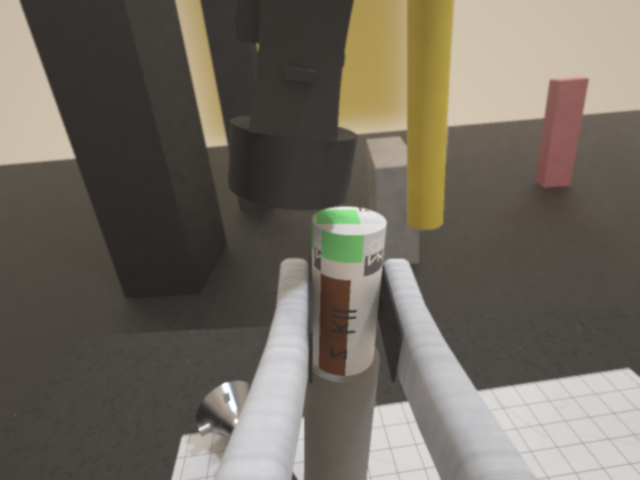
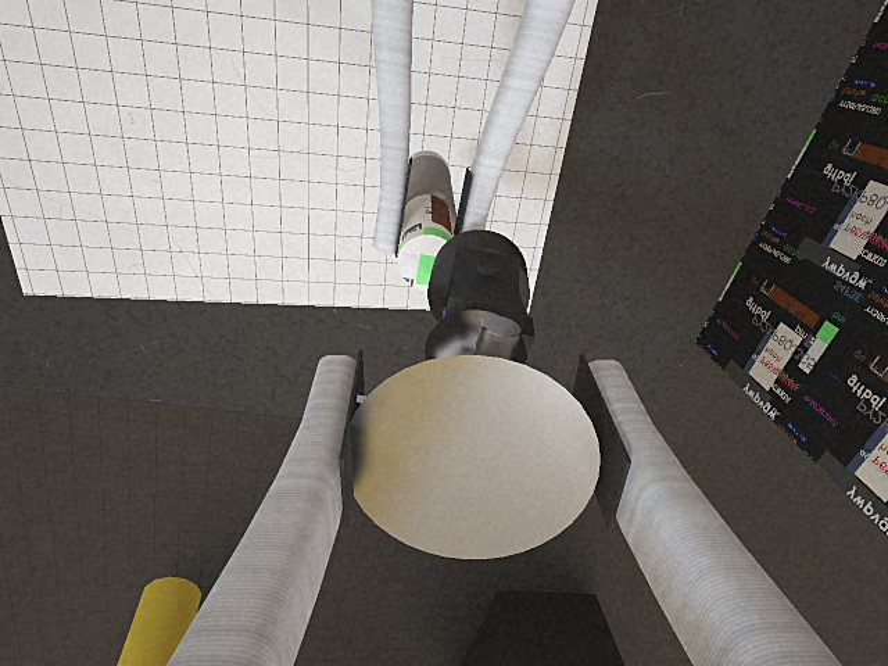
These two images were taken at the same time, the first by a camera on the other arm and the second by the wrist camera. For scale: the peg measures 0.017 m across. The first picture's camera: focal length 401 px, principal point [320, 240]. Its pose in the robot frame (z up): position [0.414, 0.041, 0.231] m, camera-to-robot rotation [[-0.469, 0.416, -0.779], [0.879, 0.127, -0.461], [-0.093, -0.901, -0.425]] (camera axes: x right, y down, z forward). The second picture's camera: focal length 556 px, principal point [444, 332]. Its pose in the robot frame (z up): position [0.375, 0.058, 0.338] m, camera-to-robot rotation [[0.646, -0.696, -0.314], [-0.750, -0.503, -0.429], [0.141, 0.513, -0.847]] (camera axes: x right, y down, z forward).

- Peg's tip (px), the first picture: [349, 219]
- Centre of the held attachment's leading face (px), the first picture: [288, 189]
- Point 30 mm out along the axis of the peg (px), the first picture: [356, 80]
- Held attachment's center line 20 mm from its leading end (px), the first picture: [298, 91]
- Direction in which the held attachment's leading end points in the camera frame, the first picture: [-0.13, 0.91, 0.40]
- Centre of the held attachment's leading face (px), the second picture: [479, 274]
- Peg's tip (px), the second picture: [427, 263]
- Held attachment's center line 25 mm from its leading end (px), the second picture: [477, 318]
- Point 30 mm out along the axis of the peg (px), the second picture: [428, 313]
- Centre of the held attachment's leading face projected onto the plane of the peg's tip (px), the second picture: [476, 263]
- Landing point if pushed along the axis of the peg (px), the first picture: [289, 223]

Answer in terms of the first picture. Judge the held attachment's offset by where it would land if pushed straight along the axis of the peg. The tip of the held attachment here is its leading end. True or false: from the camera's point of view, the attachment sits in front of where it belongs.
True

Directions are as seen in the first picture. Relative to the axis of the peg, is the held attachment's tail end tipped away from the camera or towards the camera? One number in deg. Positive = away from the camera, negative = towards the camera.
1

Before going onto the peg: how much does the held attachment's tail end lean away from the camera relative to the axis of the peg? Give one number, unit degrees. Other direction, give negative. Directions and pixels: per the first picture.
1

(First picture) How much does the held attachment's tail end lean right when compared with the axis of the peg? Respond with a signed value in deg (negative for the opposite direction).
6

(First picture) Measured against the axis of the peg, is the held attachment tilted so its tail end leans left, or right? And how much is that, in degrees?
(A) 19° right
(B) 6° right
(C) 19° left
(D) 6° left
B

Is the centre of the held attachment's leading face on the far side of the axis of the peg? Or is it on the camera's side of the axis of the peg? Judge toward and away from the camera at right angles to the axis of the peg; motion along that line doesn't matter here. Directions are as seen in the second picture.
Far side

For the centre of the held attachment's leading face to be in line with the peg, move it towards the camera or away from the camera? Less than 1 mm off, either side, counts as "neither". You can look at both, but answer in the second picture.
Towards

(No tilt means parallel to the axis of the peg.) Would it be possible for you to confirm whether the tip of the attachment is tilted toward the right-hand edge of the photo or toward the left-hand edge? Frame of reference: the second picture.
It is tilted toward the right-hand edge.

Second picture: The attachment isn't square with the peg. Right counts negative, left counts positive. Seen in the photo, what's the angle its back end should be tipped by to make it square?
-6°

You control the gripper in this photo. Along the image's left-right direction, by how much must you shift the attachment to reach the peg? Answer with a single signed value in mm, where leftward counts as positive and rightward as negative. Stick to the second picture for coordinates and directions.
+13.9 mm

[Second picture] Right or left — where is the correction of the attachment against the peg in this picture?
Left
